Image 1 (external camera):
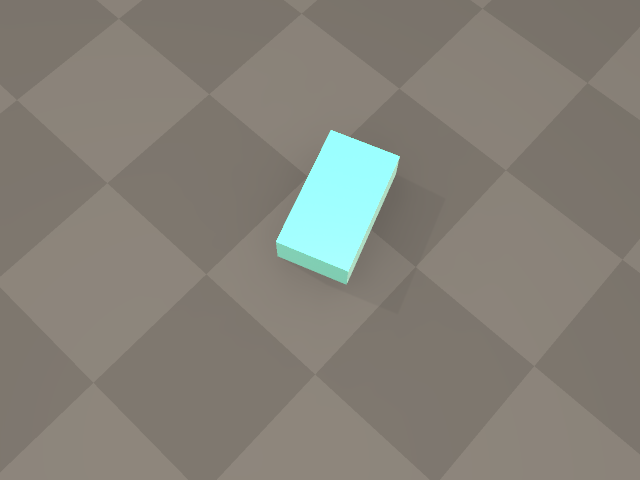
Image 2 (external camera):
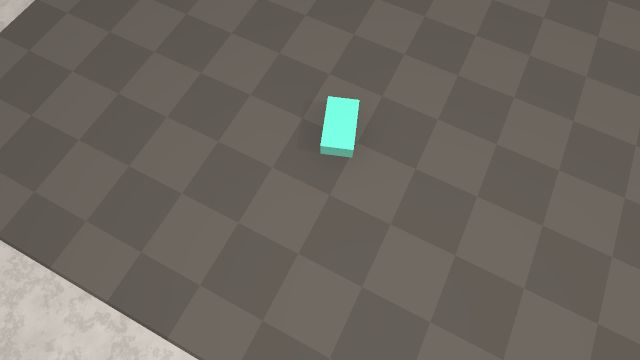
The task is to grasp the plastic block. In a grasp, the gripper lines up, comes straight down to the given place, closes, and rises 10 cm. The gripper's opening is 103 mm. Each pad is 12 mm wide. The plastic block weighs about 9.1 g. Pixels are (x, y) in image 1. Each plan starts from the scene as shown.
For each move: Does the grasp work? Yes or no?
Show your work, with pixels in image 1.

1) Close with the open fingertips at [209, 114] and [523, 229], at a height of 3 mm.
Way in: clear.
The fingers overlap it by 9 mm from their tips.
Width at the pads: 21 mm
Once gripped, the pads press on it head-on.
Weight: about 9.1 g
Center of mass: [338, 206], 16 mm horizontally from the middle of where it's gripped
The pads can hold that.
Answer: Yes

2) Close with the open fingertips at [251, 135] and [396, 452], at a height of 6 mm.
Way in: clear.
The fingers overlap it by 6 mm from their tips.
They meet a corner or a slope.
That's too steep for friction to hold.
Answer: No

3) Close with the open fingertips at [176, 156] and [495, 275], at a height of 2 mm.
Way in: clear.
The fingers overlap it by 9 mm from their tips.
Width at the pads: 21 mm
Once gripped, the pads press on it head-on.
Weight: about 9.1 g
Center of mass: [338, 206], 2 mm horizontally from the middle of where it's gripped
The pads can hold that.
Answer: Yes
